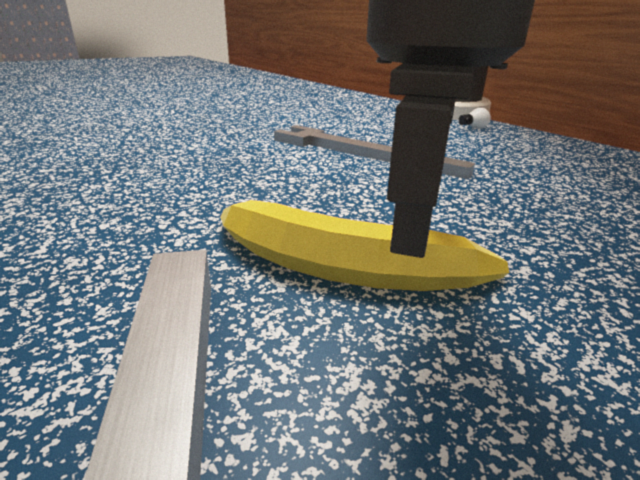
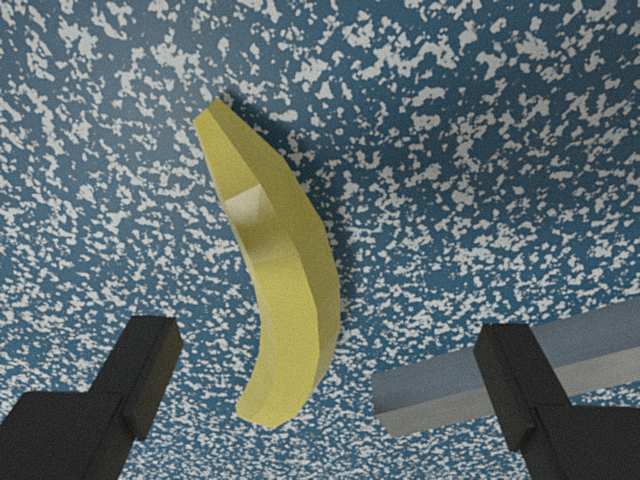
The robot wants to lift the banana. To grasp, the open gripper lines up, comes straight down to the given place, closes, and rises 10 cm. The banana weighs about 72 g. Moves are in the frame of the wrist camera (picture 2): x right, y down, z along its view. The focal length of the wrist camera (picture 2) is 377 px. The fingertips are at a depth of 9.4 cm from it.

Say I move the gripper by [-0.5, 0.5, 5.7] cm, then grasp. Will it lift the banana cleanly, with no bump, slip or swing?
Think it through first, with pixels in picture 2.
Open fingertips: [219, 308] and [403, 312]
Their height above the table: 0.7 cm
Way in: clear.
The fingers overlap it by 2.0 cm from their tips.
Width at the pads: 3.0 cm
Once gripped, the pads press on it head-on.
Weight: about 72 g
Center of mass: [283, 321], 0.7 cm horizontally from the middle of where it's gripped
The pads can hold that.
Answer: Yes.
